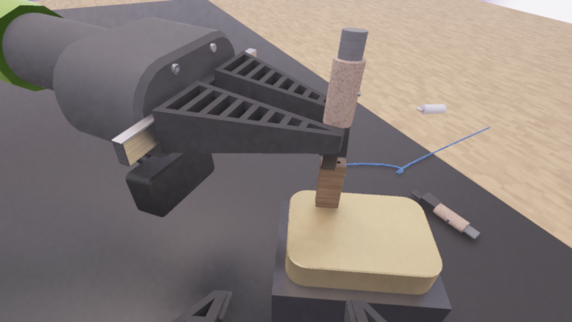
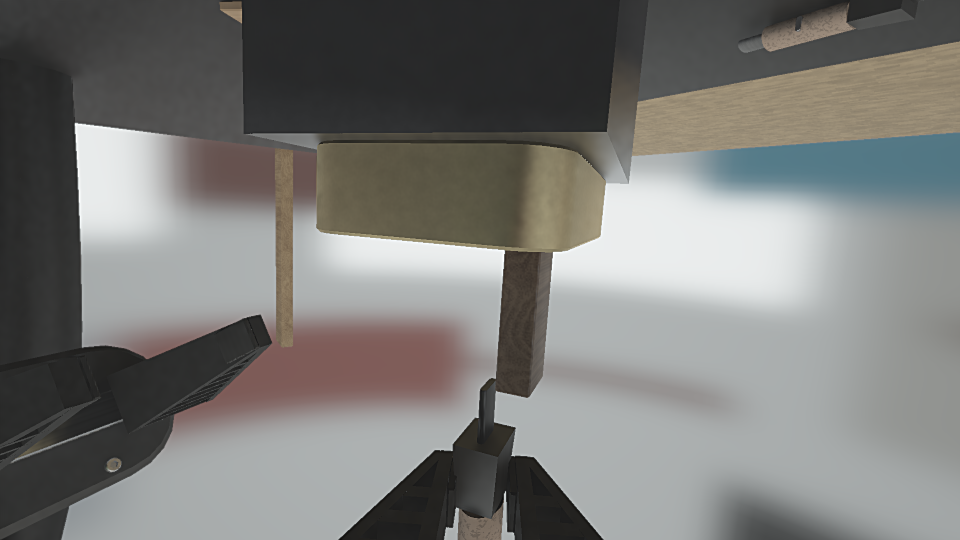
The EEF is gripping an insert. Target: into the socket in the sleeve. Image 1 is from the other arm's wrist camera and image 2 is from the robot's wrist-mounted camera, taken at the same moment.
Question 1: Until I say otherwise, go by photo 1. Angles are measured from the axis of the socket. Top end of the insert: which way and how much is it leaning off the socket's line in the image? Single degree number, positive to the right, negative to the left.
2°

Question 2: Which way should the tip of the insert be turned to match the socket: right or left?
Right

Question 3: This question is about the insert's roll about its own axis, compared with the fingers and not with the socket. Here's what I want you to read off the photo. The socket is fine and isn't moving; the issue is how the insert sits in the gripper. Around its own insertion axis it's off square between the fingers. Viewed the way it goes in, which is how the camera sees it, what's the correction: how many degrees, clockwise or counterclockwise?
19 degrees clockwise

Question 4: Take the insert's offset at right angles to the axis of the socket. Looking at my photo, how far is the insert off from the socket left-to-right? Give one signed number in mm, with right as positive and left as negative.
-2.2 mm

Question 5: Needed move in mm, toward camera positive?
-7.4 mm

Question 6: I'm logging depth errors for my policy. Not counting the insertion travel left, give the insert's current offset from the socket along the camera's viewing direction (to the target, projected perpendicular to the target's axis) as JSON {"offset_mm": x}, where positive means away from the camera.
{"offset_mm": -7.4}

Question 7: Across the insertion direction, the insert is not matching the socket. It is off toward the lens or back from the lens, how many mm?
Toward the lens, 7.4 mm.
